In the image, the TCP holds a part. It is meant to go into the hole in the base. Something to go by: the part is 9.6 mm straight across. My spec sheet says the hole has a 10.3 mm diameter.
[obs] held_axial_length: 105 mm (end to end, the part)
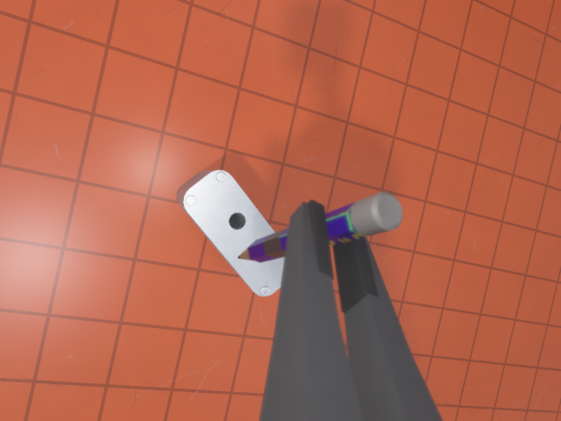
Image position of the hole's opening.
[237, 221]
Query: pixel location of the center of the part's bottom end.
[238, 257]
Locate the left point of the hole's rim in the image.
[228, 221]
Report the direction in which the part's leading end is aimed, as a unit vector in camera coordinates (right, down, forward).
[-0.44, 0.21, 0.87]
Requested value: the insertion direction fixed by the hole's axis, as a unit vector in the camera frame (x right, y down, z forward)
[-0.32, -0.09, 0.94]
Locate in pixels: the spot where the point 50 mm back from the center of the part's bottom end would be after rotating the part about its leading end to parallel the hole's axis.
[270, 285]
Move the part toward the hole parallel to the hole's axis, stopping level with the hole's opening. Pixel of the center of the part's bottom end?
[218, 239]
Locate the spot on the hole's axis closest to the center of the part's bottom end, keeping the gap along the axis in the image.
[262, 234]
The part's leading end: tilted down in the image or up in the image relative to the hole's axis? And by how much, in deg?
down, 17°
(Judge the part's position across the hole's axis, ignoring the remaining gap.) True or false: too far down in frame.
True
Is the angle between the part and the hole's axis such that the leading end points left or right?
left
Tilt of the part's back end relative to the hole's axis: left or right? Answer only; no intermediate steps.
right
